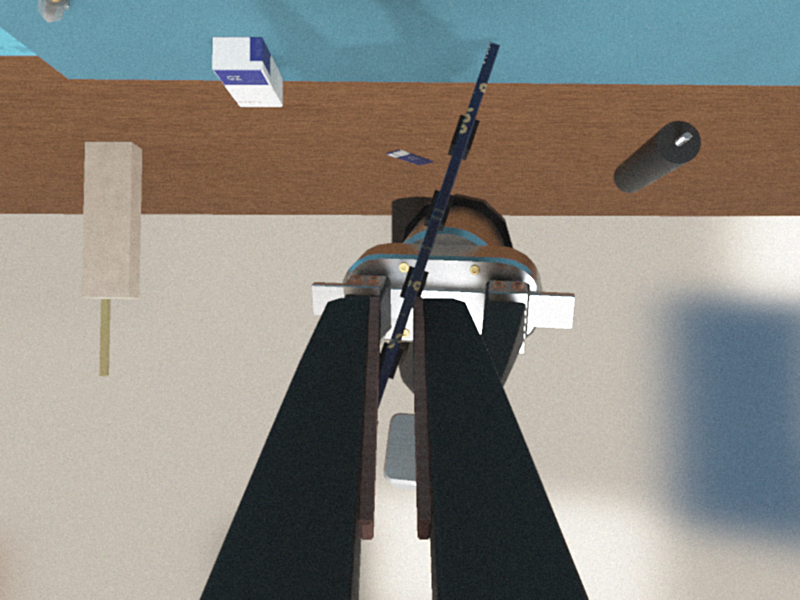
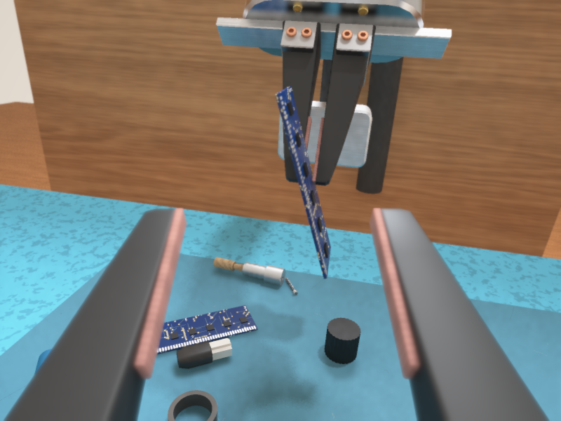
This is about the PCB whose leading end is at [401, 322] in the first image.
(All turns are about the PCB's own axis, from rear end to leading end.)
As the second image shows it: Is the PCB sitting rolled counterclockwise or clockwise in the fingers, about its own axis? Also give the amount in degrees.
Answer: counterclockwise, 19°
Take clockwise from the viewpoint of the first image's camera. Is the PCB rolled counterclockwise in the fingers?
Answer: no
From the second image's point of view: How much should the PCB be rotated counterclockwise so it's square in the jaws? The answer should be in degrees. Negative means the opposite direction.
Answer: -19
